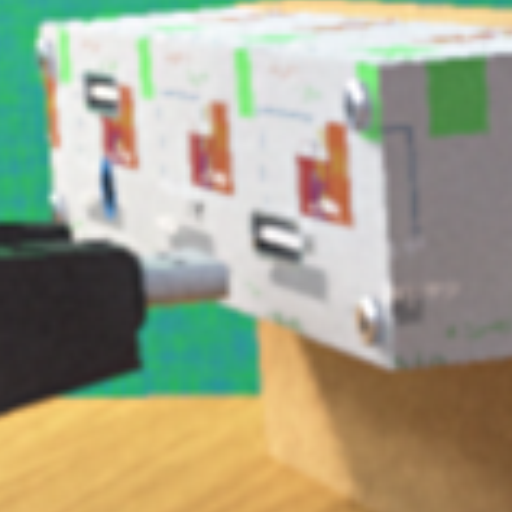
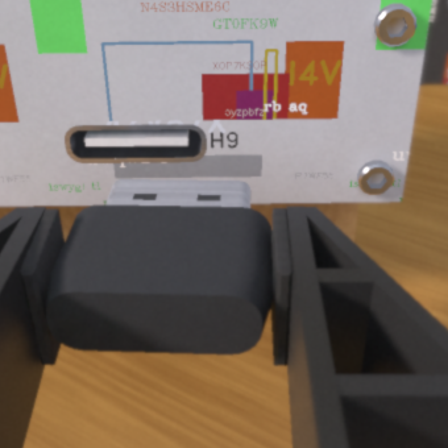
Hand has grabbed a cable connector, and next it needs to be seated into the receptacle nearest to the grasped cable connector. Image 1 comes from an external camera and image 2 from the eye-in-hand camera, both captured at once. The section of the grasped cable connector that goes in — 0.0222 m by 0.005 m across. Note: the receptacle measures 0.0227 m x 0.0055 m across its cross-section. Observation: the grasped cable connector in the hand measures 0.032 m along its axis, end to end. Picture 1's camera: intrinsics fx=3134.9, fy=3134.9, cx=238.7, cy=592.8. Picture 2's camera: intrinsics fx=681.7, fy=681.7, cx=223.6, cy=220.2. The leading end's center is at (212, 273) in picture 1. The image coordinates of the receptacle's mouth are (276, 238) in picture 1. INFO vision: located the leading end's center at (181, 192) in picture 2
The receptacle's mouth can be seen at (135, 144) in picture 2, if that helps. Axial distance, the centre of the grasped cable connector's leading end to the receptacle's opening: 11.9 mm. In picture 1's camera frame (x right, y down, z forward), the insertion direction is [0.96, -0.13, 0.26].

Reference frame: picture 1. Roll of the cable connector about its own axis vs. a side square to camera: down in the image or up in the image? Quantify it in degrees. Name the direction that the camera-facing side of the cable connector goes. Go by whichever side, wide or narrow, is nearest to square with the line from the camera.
7 degrees down
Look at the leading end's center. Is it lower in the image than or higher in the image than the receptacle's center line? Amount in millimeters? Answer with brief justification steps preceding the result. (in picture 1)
Leading end at (212, 273), receptacle at (276, 238)
Gap along the axis ≈ 11.9 mm
Pushed straight in, it lands at (295, 264)
Its miss has a component of 28.2 px down in the image
Scale that way ≈ 7.28 px/mm
Offset = 28.2 / 7.28 = 3.9 mm
So: 3.9 mm lower
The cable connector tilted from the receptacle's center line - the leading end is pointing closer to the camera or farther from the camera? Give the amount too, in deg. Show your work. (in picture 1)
If it were straight, the cable connector would be seen about 74° from end-on
It's seen about 78° from end-on
Its back end leans 78 - 74 = 4° farther from the camera, so its leading end points closer to the camera
So: 4 degrees closer
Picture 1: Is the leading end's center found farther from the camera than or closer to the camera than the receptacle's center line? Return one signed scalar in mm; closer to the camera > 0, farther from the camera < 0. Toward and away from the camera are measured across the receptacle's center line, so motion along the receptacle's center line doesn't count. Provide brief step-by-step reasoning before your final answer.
Picture 1: leading end at (212, 273), receptacle at (276, 238)
Picture 2: leading end at (181, 192), receptacle at (135, 144)
Let g be the gap along the axis, d the offset away from picture 1's camera, and s the offset downward in picture 1
s ≈ 3.9 mm
In picture 1 it looks 9.1 mm out along the axis: 0.96 g + 0.29 d = 9.1
In picture 2 it looks 8.8 mm across the axis (right is positive): -0.92 d + 0.39 s = 8.8
Solving: g = 11.9 mm, d = -7.9 mm
So: 7.9
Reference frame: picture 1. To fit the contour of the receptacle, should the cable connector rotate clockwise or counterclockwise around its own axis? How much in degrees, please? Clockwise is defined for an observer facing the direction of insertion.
0 degrees
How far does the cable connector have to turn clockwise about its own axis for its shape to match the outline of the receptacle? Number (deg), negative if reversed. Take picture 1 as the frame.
0
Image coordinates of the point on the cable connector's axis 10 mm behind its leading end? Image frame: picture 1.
(140, 280)
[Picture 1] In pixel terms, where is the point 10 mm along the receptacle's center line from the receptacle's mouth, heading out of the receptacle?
(207, 245)
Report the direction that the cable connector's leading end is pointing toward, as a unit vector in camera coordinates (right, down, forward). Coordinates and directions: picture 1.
[0.97, -0.11, 0.21]
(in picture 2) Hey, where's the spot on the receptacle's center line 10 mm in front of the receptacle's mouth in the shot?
(129, 172)
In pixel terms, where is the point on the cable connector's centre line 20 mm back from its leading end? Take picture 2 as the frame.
(165, 267)
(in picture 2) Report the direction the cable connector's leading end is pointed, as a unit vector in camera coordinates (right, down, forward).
[0.05, -0.54, 0.84]
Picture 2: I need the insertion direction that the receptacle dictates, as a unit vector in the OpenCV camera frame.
[-0.01, -0.54, 0.84]
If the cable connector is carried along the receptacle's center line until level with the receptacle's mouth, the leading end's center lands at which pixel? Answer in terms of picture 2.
(184, 158)
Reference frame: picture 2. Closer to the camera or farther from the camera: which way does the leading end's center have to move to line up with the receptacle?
Closer
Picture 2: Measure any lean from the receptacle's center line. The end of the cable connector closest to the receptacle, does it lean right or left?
It leans right.
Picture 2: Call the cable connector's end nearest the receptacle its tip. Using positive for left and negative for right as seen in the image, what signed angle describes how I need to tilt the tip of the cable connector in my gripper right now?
3°
